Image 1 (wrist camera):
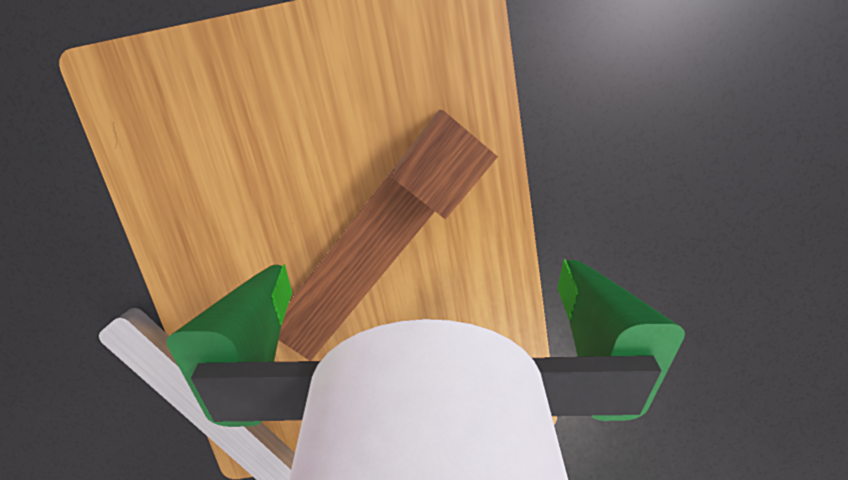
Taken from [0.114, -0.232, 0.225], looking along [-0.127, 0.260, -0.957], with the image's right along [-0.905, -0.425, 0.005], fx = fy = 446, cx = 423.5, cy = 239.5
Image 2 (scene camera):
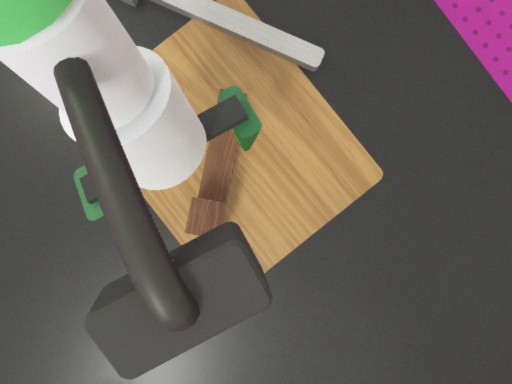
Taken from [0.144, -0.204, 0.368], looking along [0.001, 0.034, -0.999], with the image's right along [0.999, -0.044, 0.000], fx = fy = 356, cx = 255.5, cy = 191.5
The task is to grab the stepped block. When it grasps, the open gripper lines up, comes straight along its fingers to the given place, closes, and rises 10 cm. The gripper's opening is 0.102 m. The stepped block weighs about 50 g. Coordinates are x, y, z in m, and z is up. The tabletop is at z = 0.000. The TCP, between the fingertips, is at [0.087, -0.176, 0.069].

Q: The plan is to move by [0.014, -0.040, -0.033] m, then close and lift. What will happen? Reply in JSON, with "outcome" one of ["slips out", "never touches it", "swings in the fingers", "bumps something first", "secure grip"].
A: {"outcome": "secure grip"}
